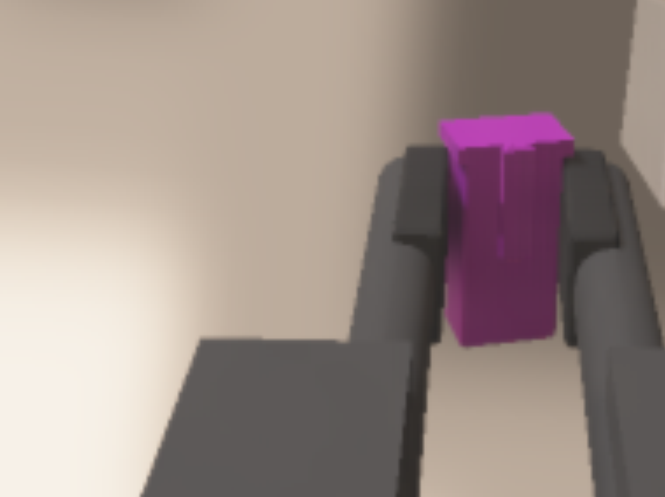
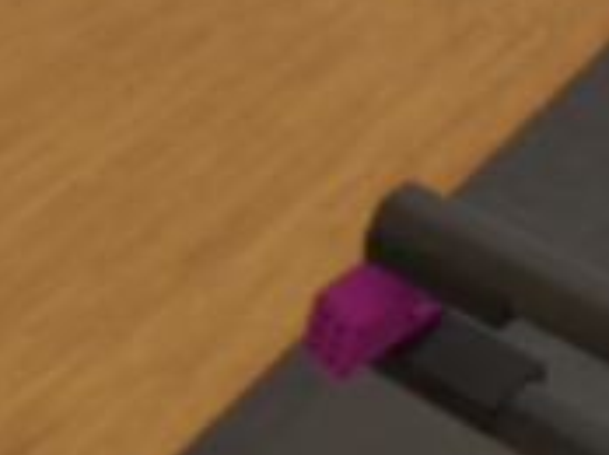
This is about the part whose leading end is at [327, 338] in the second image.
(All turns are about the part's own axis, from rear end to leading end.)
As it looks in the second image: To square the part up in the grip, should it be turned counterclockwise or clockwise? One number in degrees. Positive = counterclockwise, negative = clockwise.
16

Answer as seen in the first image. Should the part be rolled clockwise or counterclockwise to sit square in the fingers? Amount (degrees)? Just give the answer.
clockwise, 16°

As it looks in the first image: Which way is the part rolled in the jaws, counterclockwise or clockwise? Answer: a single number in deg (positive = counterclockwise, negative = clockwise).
16

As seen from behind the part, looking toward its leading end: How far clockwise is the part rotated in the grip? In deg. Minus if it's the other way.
-16
